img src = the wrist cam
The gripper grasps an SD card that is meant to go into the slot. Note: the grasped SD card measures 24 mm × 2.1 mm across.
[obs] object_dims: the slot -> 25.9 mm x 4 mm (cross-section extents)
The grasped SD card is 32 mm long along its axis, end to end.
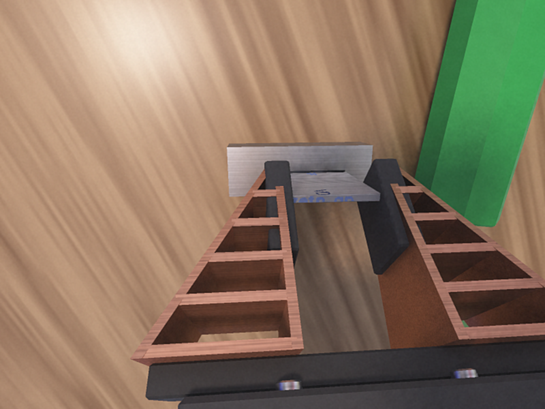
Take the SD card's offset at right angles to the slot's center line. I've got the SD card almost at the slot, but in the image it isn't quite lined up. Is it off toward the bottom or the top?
top
